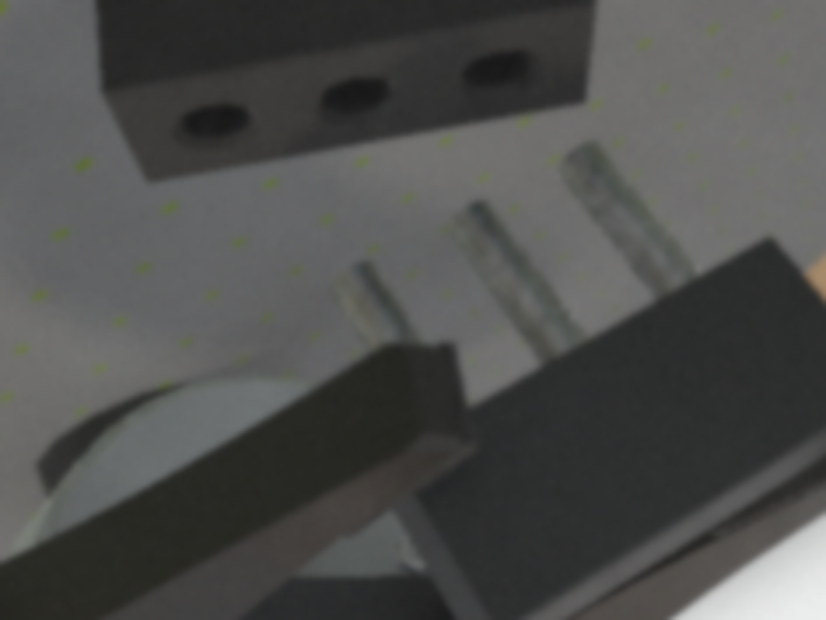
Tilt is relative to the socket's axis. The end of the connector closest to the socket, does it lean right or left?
It leans left.
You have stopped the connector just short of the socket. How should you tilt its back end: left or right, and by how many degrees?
Left, 21.4°
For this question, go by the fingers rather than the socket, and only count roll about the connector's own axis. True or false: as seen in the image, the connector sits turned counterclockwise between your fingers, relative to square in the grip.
True
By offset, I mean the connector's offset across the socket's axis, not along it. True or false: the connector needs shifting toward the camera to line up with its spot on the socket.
True
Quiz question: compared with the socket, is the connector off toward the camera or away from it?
Away from it
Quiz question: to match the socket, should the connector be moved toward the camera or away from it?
Toward it
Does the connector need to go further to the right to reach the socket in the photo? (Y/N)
N
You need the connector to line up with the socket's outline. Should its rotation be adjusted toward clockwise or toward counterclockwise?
It should be adjusted toward counterclockwise.
